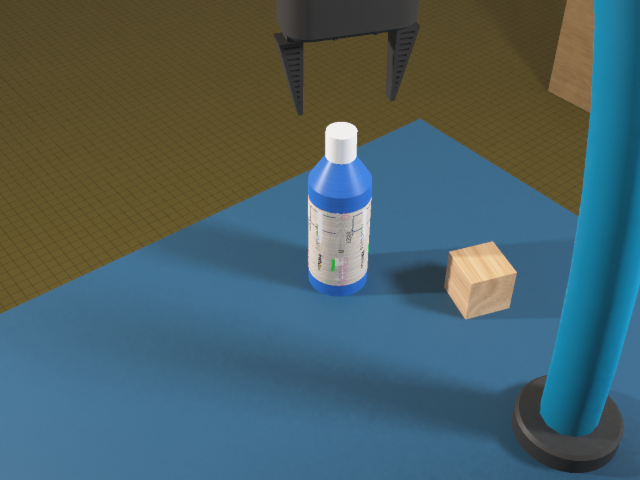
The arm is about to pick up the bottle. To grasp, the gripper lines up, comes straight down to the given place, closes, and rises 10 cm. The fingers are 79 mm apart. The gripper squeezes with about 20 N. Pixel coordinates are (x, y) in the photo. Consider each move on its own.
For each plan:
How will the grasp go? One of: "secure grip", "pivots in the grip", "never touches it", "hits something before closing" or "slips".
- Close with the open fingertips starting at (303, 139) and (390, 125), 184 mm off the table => never touches it
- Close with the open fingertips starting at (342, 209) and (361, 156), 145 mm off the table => hits something before closing
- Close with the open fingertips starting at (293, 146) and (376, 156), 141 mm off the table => slips
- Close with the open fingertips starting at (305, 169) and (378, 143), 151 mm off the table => secure grip
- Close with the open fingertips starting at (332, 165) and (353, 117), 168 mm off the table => secure grip
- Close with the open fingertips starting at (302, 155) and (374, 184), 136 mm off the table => secure grip
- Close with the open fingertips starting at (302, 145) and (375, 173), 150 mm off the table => secure grip
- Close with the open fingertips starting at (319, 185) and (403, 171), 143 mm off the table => never touches it
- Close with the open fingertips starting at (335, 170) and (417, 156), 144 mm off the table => hits something before closing
